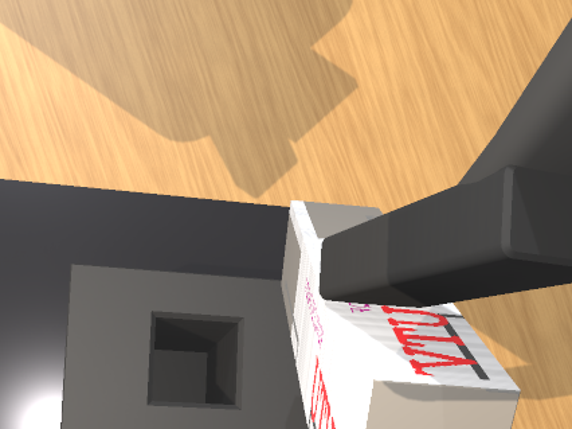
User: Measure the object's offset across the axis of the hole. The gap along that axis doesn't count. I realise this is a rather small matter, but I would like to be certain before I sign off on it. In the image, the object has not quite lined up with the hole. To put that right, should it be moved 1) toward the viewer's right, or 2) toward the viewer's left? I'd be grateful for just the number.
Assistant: 2
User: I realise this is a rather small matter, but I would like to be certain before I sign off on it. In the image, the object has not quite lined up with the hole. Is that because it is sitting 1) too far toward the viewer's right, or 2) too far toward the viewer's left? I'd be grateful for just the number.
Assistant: 1
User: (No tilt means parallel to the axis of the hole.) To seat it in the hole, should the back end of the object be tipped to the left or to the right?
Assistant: right
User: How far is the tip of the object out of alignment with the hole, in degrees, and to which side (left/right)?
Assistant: 9 degrees, right
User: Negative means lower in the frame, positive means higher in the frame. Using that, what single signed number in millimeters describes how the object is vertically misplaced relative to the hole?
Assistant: +19.5 mm
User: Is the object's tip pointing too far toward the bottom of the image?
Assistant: No
